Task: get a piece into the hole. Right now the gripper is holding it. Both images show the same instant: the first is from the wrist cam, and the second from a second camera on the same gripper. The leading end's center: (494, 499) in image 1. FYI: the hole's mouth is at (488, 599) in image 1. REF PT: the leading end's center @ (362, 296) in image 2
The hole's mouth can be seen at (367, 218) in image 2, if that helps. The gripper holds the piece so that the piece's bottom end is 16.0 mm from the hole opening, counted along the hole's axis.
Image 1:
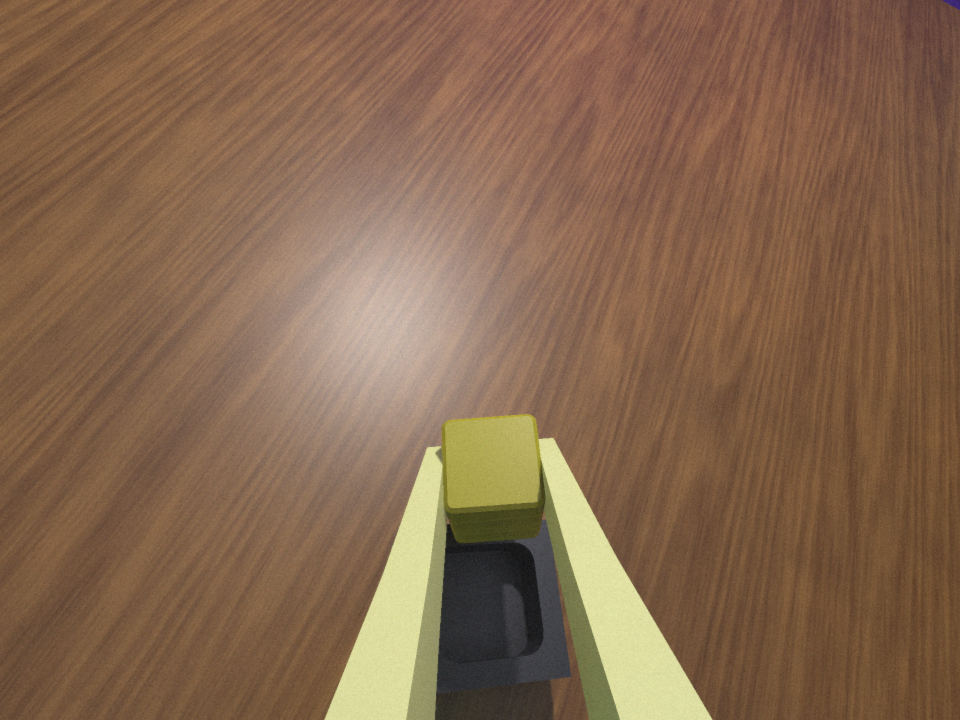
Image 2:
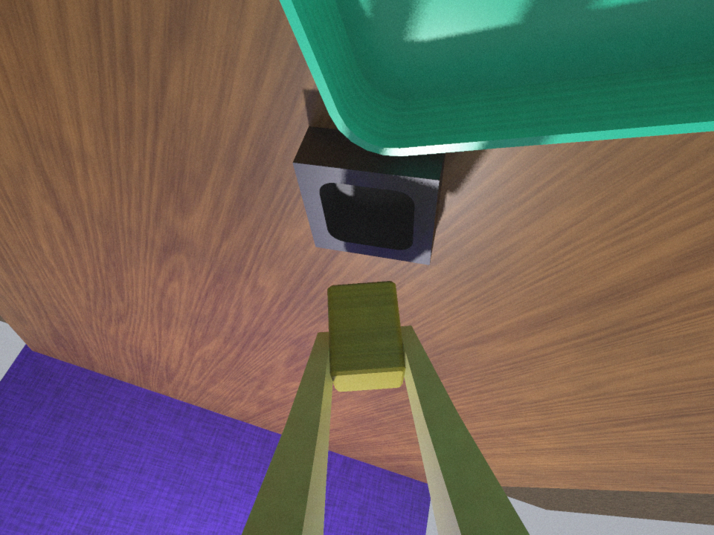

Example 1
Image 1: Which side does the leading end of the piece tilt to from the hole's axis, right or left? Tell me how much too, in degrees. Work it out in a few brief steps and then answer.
Leading end at (494, 499)
30 mm back along its center line: (491, 462)
If it were straight, that would be at (529, 468)
The difference has a component of 35.8 px left
At about 3.97 px/mm, that's 35.8 / 3.97 = 9.0 mm
Its rear end leans asin(9.0 / 30) = 17° that way, so its leading end points right
Answer: Right, 17°
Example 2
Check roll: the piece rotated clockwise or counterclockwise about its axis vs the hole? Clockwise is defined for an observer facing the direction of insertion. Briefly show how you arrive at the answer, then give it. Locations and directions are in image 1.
Across its leading end, its midline runs from (456, 502) to (532, 496)
Matched to the hole, that would run from (456, 503) to (532, 494)
So it's rolled about 2° clockwise
Answer: Clockwise
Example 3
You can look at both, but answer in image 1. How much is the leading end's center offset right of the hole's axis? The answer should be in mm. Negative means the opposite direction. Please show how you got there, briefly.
Leading end at (494, 499), hole at (488, 599)
Gap along the axis ≈ 16.0 mm
Pushed straight in, it lands at (480, 512)
Its miss has a component of 8.6 px left
Scale that way ≈ 3.23 px/mm
Offset = 8.6 / 3.23 = 2.7 mm
Answer: -2.7
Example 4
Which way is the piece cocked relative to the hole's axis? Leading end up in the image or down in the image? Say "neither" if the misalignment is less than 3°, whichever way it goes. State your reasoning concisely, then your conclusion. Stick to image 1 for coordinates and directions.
Leading end at (494, 499)
30 mm back along its center line: (491, 462)
If it were straight, that would be at (529, 468)
The difference has a component of 5.3 px up in the image
At about 4.02 px/mm, that's 5.3 / 4.02 = 1.3 mm
Its rear end leans asin(1.3 / 30) = 2° that way, so its leading end points down in the image
Answer: neither
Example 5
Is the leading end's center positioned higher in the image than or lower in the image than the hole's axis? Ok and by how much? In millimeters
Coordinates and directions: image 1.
Higher, 25.0 mm
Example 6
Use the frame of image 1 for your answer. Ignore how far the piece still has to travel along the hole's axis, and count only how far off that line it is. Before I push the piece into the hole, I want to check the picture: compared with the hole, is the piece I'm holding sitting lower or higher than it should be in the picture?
higher
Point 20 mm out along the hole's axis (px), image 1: (509, 591)
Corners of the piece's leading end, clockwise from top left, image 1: (455, 465), (528, 460), (536, 535), (458, 540)
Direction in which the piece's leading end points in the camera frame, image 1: [0.04, 0.50, 0.86]
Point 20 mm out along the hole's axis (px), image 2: (353, 268)
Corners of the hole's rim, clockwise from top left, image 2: (316, 180), (415, 193), (412, 252), (329, 239)
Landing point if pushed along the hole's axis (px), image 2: (371, 260)
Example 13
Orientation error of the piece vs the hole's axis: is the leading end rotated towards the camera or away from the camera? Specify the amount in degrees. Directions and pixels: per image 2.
Towards, 1°
